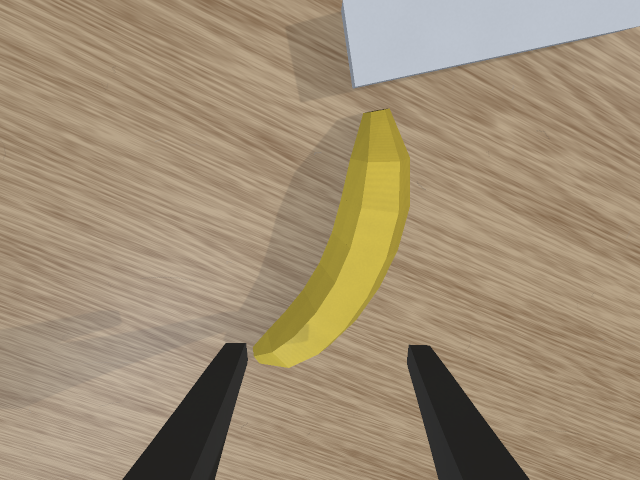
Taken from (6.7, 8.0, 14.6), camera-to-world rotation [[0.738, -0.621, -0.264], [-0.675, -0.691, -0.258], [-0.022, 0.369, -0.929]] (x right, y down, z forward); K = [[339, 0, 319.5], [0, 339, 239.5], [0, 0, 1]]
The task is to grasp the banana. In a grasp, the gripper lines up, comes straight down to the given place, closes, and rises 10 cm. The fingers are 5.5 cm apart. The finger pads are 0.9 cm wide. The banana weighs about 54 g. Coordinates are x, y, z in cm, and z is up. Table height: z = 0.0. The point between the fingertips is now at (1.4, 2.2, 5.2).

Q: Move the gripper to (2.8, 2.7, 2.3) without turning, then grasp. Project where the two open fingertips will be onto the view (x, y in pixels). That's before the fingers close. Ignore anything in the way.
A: (277, 277) and (411, 278)

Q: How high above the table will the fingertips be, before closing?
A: 2.3 cm

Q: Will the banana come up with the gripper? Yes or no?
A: No
